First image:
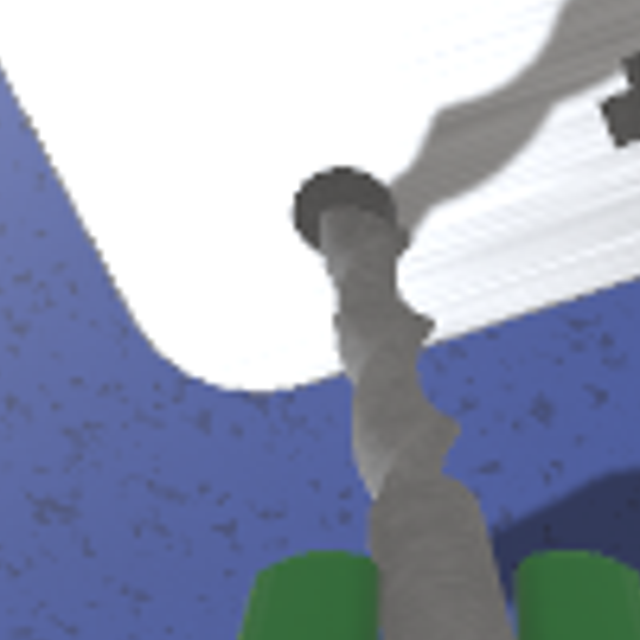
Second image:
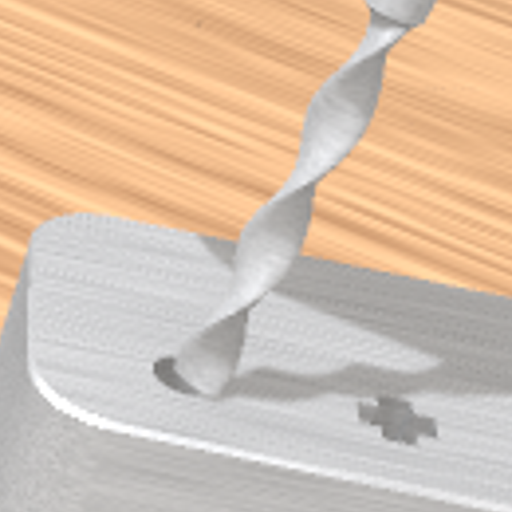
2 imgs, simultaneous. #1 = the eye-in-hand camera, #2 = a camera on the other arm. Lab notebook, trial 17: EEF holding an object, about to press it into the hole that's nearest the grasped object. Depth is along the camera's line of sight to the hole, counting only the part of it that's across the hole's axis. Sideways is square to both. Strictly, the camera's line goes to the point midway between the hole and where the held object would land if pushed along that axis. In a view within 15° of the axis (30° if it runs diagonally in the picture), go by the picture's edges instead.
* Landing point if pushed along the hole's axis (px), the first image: (364, 228)
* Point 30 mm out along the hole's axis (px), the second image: (295, 78)
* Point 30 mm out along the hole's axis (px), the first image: (324, 548)
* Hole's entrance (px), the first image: (344, 213)
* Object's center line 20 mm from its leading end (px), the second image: (301, 183)
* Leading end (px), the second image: (195, 381)
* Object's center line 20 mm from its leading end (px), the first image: (394, 377)
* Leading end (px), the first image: (364, 231)
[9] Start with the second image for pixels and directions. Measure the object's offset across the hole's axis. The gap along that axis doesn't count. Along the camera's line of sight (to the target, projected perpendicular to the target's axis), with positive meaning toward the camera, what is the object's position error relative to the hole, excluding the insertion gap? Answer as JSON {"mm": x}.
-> {"mm": 1.0}
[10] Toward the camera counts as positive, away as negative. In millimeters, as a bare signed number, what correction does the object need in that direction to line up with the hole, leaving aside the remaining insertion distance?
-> -1.0
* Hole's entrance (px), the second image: (186, 375)
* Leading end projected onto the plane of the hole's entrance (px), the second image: (194, 385)
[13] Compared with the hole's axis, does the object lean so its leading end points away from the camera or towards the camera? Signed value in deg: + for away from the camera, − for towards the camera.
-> -9
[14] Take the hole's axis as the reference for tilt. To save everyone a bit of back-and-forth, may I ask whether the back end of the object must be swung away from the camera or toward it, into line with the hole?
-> Toward
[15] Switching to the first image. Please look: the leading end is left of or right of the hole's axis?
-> Right
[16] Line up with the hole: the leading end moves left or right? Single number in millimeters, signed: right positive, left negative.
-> -1.1
